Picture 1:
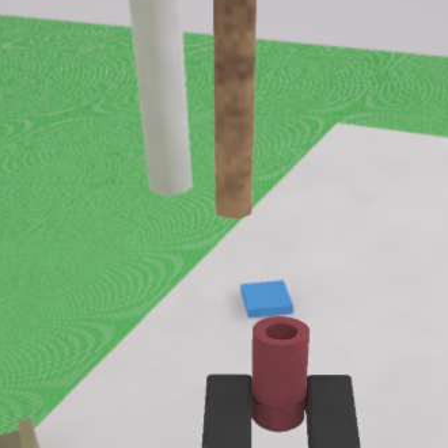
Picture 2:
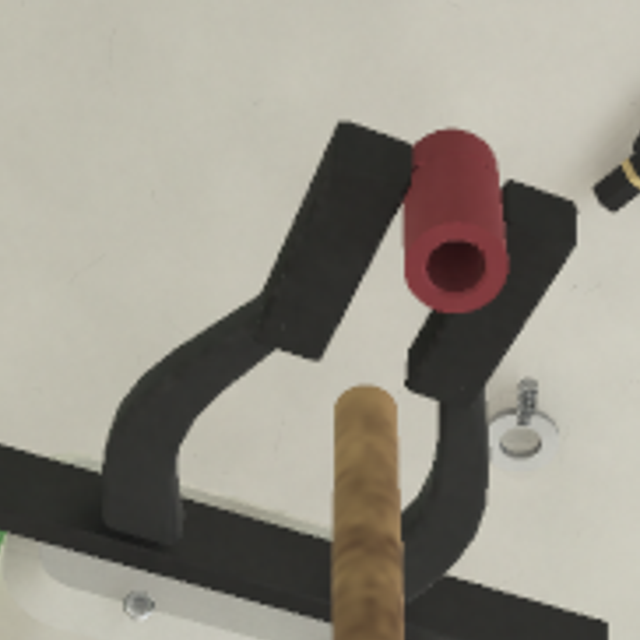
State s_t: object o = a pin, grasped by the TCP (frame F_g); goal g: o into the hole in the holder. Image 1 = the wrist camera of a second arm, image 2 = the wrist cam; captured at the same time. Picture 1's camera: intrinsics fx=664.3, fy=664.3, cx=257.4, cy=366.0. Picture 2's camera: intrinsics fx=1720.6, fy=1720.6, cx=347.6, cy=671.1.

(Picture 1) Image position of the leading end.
(233, 211)

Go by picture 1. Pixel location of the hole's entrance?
(281, 330)

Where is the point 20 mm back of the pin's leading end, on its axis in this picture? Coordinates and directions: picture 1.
(234, 99)

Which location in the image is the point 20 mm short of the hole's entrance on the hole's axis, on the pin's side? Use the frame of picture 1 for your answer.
(283, 243)

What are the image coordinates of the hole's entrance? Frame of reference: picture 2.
(455, 268)

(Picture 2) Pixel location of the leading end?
(365, 410)

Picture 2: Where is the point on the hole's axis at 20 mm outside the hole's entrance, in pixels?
(462, 364)

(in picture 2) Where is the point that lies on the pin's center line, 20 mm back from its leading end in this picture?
(367, 531)

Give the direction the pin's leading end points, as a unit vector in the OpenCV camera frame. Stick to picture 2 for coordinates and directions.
[0.00, -0.72, 0.70]

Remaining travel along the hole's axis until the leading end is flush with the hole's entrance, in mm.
28.1 mm

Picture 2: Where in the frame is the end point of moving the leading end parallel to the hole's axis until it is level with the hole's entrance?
(366, 271)

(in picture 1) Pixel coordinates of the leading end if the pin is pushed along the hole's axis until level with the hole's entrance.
(234, 340)

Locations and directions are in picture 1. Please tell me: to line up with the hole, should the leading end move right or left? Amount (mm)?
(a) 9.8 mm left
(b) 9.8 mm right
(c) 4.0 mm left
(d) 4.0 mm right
b

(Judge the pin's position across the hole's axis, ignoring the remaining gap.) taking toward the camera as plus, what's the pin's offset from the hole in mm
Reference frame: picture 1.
+4.3 mm

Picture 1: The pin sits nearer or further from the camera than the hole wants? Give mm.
Nearer, 4.3 mm.

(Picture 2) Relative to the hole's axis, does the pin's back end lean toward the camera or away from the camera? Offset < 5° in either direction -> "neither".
neither

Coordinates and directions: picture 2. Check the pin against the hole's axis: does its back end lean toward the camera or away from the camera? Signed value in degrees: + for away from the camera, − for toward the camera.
1
